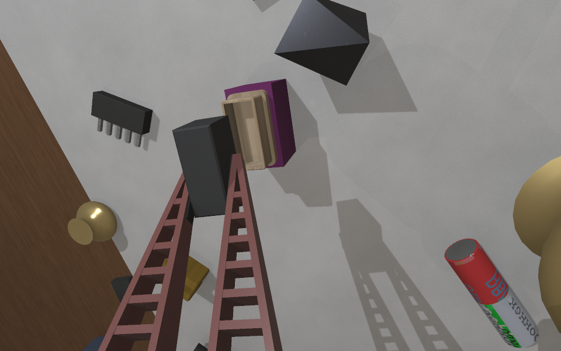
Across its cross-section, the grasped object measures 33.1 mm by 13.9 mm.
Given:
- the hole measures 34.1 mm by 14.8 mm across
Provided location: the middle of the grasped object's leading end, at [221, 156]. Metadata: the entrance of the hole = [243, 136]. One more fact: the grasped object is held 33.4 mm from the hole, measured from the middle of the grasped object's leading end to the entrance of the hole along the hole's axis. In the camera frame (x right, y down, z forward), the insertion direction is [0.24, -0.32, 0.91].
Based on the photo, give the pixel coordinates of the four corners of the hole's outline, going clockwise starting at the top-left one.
[223, 104], [251, 100], [262, 167], [236, 169]
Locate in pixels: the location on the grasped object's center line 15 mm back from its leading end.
[209, 166]
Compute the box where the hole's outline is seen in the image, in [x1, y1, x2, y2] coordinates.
[223, 100, 262, 169]
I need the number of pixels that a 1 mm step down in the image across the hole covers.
1.9
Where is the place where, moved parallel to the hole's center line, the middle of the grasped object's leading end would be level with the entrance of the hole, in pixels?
[247, 138]
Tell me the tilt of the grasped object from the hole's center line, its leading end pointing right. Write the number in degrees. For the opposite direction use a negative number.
-7
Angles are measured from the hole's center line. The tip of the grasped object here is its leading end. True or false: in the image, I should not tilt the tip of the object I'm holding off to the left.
True
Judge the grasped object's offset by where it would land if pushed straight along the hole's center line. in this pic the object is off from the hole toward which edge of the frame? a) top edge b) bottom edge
b
